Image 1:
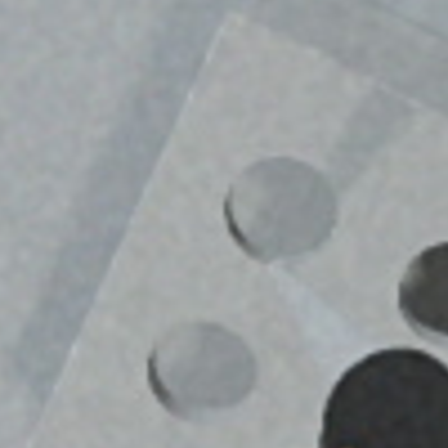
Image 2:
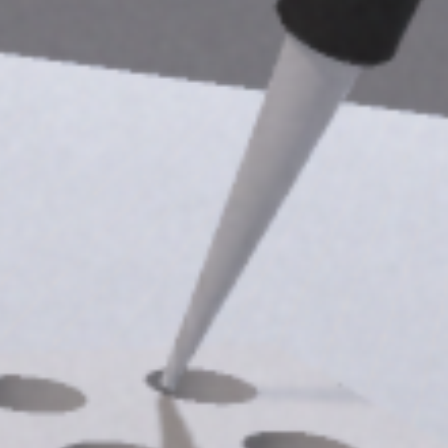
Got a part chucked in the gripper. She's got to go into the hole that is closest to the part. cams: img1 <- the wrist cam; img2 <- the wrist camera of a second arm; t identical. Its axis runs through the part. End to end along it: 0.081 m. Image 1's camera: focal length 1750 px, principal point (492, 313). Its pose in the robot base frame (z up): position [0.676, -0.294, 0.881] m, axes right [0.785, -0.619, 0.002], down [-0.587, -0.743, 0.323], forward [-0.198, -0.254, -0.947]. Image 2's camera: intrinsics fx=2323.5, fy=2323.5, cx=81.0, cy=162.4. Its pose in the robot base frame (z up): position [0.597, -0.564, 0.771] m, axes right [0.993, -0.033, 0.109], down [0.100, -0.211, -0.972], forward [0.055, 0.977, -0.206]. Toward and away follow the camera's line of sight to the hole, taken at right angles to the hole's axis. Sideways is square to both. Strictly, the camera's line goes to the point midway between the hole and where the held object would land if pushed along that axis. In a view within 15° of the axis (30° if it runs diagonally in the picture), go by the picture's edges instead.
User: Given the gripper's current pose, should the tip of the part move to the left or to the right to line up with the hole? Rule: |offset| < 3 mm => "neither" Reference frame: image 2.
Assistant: Right

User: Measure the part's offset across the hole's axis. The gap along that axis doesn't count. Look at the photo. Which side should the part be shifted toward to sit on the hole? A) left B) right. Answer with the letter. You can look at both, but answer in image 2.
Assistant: B

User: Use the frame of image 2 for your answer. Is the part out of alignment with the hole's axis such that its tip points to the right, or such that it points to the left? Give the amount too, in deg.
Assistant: Left, 16 degrees

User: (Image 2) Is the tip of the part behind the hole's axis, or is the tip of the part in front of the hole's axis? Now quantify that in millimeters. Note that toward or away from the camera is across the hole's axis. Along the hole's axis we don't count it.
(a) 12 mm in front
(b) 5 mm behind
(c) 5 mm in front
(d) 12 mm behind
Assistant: c

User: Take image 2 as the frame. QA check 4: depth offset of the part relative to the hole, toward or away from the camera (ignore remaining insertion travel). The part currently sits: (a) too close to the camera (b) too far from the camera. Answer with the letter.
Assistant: a

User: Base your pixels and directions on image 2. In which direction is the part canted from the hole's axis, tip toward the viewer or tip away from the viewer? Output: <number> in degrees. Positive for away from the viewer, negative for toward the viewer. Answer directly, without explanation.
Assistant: 12

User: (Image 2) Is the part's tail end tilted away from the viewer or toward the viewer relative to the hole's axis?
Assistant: Toward
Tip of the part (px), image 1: (276, 267)
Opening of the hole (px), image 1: (281, 212)
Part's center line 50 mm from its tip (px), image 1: (413, 441)
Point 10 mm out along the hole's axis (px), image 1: (270, 238)
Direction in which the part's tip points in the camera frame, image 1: [-0.34, -0.32, 0.88]
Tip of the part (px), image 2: (167, 384)
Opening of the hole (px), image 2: (201, 385)
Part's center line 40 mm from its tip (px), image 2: (317, 66)
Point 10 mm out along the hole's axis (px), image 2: (212, 298)
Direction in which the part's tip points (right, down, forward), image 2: [-0.36, 0.84, 0.40]
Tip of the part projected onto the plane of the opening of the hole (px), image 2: (166, 394)
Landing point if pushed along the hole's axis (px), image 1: (277, 264)

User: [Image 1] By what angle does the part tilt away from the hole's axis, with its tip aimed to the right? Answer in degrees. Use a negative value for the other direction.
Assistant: -19

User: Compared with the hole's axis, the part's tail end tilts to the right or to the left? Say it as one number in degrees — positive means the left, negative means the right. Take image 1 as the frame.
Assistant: -19

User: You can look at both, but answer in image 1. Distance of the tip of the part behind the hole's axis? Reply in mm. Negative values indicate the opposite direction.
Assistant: 6

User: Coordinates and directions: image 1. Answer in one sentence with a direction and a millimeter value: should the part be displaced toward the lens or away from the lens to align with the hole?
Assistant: It should be displaced 6 mm toward the lens.
